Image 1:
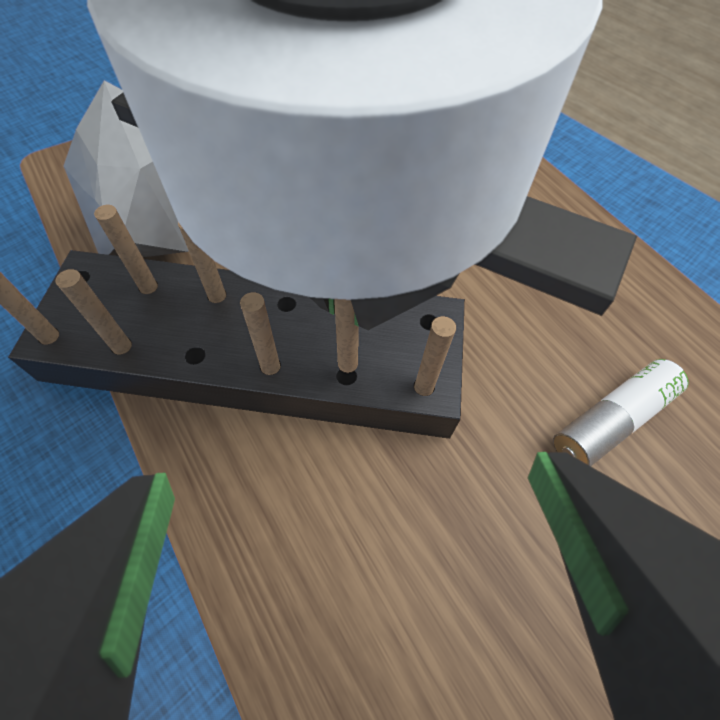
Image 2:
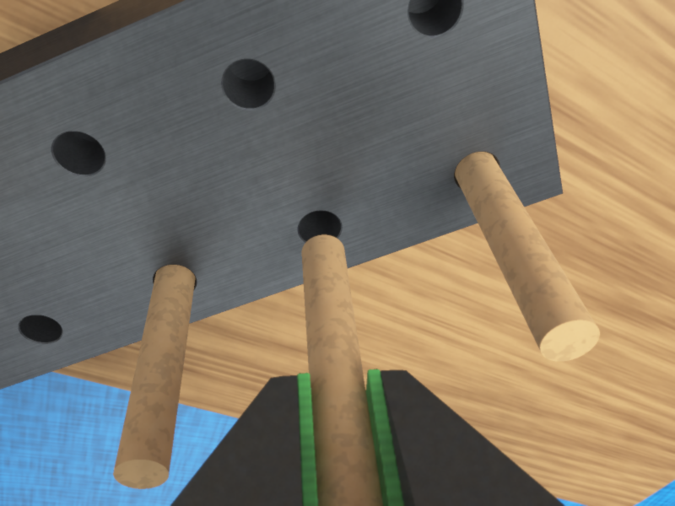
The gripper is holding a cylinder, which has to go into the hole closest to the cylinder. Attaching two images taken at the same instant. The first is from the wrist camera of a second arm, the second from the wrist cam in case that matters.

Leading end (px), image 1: [347, 363]
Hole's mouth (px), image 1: [346, 375]
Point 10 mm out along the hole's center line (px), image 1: [346, 364]
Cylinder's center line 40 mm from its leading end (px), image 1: [346, 303]
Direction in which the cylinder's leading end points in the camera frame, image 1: [-0.01, 0.49, 0.87]
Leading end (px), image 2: [323, 252]
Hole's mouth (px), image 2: [319, 228]
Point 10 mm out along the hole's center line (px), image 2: [323, 260]
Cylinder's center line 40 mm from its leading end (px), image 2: [342, 434]
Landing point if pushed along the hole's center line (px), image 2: [319, 224]
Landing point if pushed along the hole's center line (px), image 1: [347, 373]

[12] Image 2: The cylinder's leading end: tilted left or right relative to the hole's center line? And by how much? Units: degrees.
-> Right, 1°

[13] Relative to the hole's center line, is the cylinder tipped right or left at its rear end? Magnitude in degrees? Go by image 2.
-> Left, 1°

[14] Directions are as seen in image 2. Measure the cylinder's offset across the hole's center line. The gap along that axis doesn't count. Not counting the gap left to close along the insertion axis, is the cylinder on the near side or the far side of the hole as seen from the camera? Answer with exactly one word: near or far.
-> near

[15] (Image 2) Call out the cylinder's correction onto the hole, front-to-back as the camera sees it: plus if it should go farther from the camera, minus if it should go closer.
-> +1 mm

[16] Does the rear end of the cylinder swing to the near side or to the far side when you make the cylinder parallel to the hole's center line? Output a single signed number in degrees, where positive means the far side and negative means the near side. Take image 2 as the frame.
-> 0

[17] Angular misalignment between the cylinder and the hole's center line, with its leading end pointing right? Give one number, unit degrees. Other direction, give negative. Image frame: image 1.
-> 1

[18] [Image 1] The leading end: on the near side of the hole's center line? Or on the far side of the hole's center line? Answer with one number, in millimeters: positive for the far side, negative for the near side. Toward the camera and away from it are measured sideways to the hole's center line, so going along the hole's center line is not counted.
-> 1
